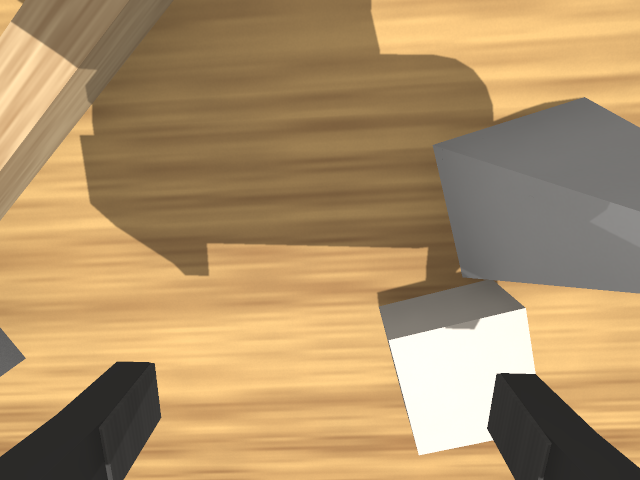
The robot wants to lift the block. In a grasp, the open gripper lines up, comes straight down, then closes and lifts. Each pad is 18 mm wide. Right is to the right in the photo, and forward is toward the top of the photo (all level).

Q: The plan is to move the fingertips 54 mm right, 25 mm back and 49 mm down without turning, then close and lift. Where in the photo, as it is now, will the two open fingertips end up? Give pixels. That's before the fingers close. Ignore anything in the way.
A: (347, 364) and (564, 370)

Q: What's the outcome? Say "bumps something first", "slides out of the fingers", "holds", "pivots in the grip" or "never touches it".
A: holds

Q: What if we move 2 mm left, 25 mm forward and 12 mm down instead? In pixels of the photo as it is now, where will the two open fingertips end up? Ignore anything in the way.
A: (161, 287) and (477, 295)
